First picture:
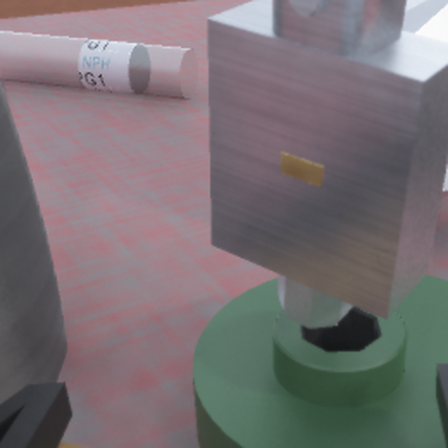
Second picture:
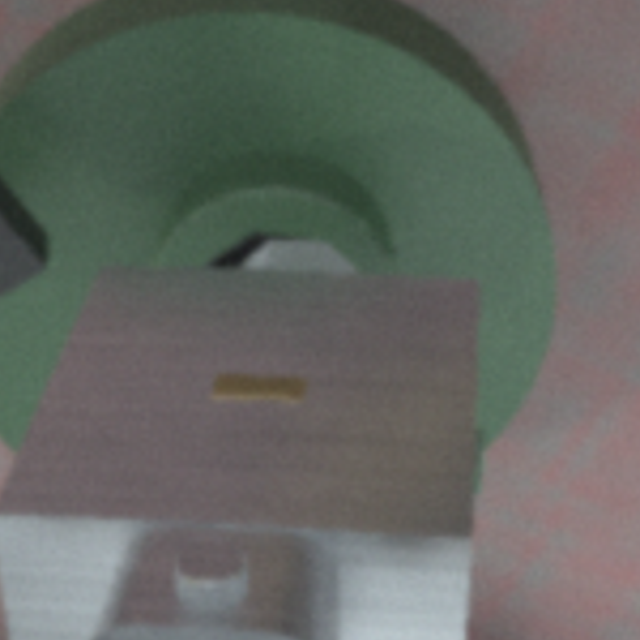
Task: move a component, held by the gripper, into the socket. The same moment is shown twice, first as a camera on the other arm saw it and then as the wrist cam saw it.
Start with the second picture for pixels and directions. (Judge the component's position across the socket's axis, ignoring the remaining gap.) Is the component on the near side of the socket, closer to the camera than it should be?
Yes

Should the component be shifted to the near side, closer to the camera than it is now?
No

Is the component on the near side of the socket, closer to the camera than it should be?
Yes

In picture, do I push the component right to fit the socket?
No

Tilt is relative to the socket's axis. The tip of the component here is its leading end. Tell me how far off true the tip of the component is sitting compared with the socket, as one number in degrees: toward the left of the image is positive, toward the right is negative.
-5.5°

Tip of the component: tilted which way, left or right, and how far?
5.5° to the right

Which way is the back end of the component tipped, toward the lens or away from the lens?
Toward the lens
